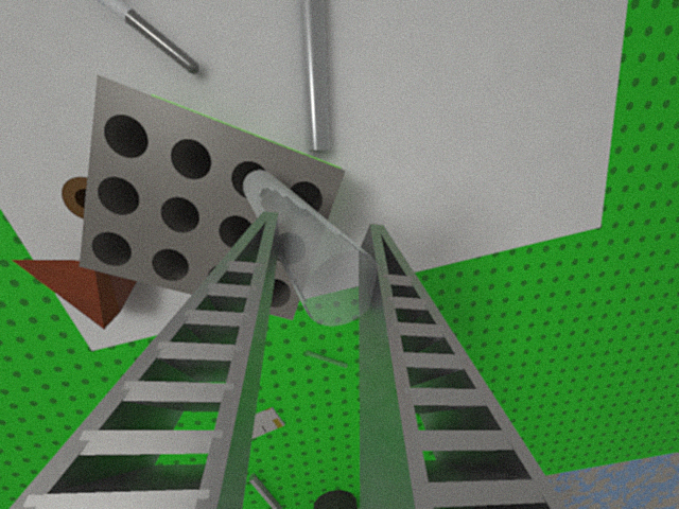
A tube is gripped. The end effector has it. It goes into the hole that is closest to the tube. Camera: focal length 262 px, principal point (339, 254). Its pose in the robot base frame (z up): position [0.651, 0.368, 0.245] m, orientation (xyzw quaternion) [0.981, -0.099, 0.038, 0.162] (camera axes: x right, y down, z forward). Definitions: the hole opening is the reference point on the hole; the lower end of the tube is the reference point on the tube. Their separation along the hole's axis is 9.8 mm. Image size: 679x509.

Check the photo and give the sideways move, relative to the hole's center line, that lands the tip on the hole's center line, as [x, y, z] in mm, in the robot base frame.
[-6.7, 4.8, 0.0]
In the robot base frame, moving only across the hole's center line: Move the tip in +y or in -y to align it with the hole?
+y
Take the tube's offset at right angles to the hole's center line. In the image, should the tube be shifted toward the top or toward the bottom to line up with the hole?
Toward the top
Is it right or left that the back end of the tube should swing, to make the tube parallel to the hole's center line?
left
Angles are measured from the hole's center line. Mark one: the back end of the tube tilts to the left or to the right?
right
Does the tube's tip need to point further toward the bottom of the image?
Yes
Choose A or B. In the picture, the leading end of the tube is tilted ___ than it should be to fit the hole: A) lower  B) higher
B
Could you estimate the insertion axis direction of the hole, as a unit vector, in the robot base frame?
[0.00, 0.00, -1.00]
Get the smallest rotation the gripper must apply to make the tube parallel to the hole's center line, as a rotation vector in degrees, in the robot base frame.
[-11, -16, 0]
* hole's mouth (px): (250, 180)
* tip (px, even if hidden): (260, 187)
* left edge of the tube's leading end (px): (245, 188)
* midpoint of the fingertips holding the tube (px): (322, 234)
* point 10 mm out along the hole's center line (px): (246, 181)
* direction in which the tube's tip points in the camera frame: [-0.41, -0.41, 0.82]
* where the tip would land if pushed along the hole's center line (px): (263, 186)
